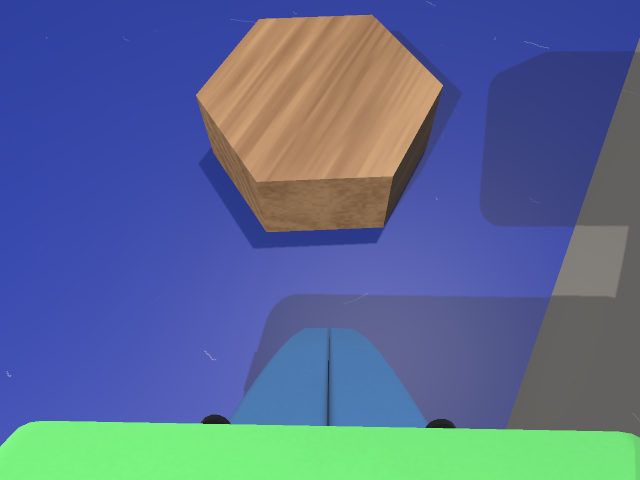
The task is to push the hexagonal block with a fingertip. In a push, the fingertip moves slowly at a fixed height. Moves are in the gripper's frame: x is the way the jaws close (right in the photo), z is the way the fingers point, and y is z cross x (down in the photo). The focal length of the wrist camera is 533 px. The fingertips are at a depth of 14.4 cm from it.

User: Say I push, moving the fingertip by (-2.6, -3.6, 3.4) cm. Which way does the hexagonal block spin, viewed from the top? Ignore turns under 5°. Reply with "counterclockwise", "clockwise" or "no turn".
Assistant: clockwise

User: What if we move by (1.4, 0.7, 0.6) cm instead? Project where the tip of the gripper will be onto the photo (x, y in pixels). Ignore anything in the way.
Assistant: (378, 350)

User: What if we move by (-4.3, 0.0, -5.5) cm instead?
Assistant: (76, 475)

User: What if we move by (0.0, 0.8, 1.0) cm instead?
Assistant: (328, 344)

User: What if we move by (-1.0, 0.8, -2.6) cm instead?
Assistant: (284, 418)
